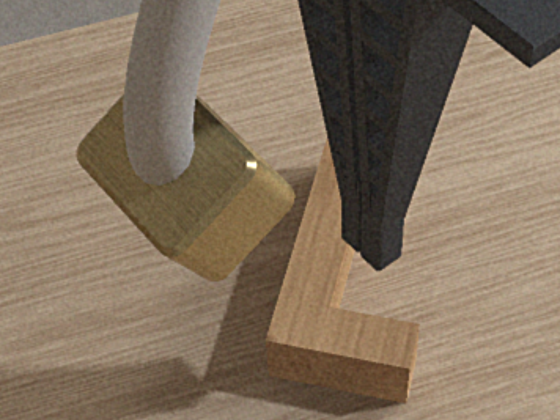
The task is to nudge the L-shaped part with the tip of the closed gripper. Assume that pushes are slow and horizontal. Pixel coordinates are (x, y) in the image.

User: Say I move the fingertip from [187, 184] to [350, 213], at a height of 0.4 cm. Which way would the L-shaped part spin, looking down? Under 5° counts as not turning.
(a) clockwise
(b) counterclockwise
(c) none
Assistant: a
